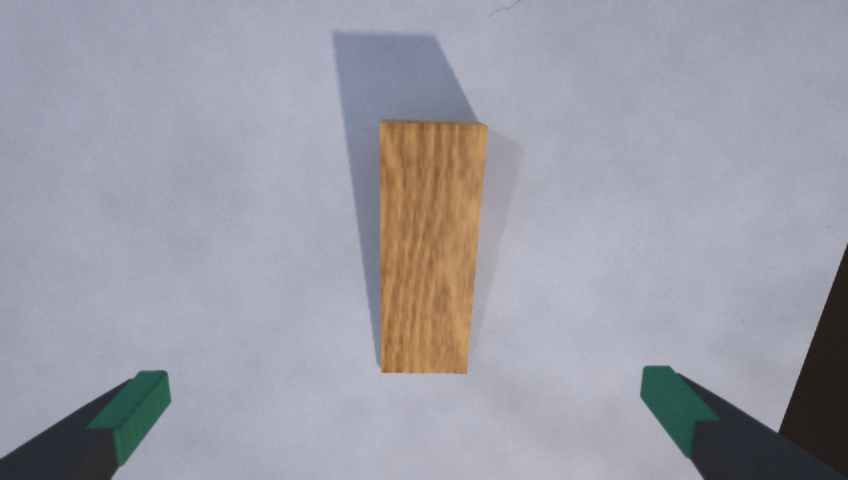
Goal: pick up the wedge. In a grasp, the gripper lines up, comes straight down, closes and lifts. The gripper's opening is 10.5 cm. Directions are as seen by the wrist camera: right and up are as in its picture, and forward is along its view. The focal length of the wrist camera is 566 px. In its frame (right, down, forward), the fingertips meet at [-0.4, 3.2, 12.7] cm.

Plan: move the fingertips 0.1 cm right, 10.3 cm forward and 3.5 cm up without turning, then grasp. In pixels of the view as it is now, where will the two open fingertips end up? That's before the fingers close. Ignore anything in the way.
[286, 232] and [545, 231]

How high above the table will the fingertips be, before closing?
0.5 cm

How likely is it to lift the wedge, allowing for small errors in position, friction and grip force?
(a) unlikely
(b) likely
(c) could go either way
b

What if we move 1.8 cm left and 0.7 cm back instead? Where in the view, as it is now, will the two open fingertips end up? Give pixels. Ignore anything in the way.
[70, 394] and [568, 389]

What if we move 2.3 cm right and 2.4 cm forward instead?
[299, 362] and [692, 359]
